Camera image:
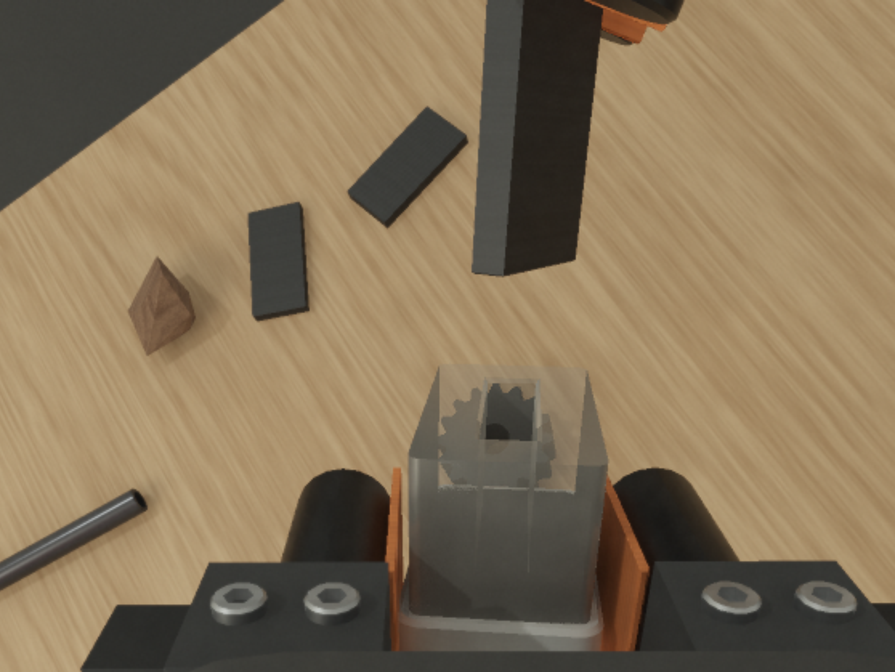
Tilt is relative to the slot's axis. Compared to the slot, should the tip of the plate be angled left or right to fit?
Right.

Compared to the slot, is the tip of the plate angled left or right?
Left.

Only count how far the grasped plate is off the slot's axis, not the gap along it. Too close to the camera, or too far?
Too far.

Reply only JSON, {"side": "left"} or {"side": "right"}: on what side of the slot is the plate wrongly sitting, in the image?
{"side": "right"}

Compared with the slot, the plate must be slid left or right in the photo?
Left

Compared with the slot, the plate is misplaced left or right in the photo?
Right

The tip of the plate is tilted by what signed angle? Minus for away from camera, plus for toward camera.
+2°
